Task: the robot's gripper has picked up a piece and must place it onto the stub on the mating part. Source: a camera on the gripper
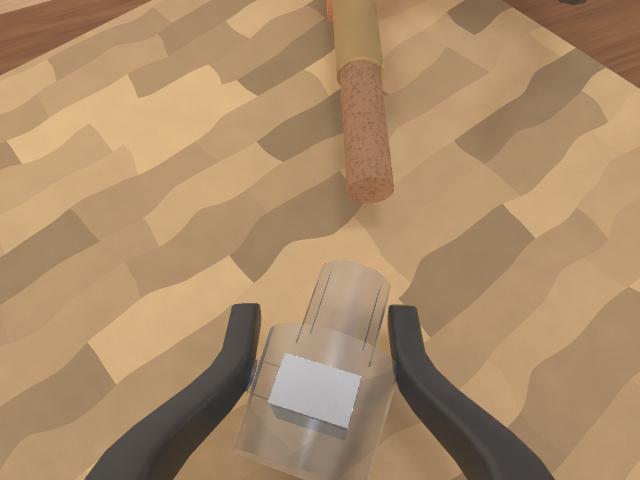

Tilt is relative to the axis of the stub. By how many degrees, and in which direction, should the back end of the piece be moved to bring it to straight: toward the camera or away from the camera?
5°, away from the camera
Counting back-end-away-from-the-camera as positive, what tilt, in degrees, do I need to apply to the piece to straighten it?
5 degrees
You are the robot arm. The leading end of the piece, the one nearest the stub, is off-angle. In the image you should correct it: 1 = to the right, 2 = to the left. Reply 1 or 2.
2
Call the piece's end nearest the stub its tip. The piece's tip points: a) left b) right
b
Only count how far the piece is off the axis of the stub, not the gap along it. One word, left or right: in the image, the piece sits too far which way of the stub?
left
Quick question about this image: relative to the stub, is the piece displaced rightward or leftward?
It's displaced leftward.
